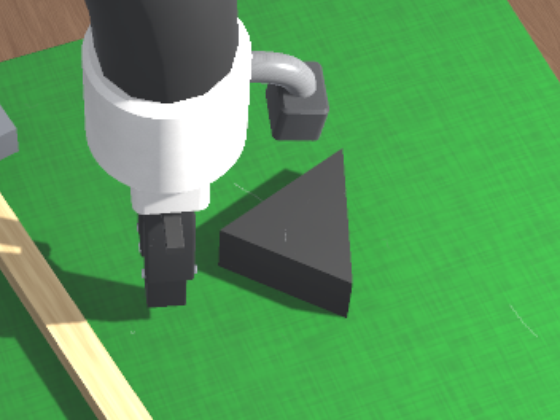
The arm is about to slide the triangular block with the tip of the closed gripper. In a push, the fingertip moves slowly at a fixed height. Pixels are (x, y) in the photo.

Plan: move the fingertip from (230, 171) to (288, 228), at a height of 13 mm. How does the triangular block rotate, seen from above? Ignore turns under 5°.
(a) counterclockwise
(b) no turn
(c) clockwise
b
